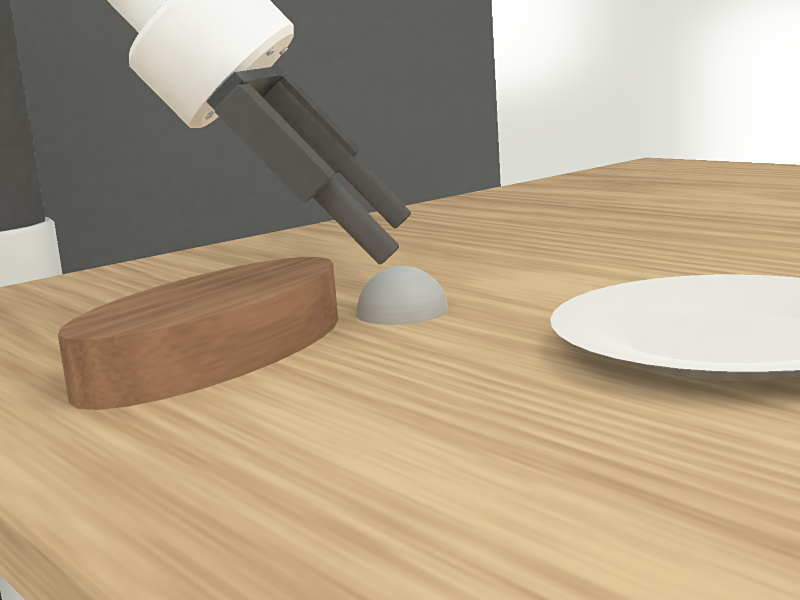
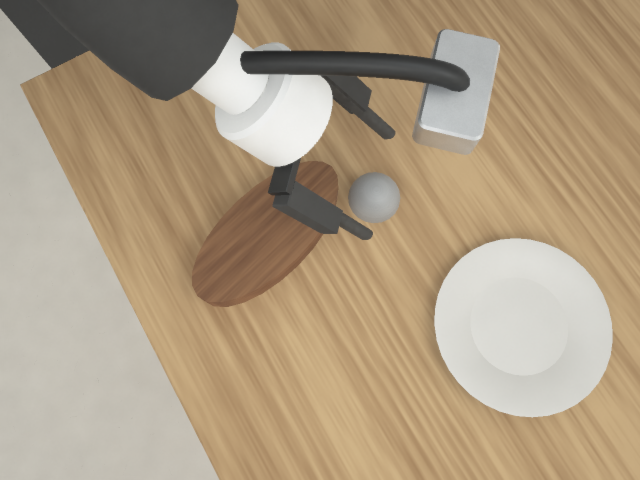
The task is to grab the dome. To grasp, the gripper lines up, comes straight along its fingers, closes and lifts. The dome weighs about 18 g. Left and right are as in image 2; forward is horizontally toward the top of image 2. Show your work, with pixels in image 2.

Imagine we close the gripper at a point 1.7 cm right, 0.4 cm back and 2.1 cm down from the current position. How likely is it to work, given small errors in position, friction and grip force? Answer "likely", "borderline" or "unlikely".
Open fingertips: (385, 240) and (404, 153)
Their height above the table: 2.0 cm
Way in: clear.
The fingers overlap it by 1.1 cm from their tips.
They meet a corner or a slope.
That's too steep for friction to hold.
Answer: unlikely
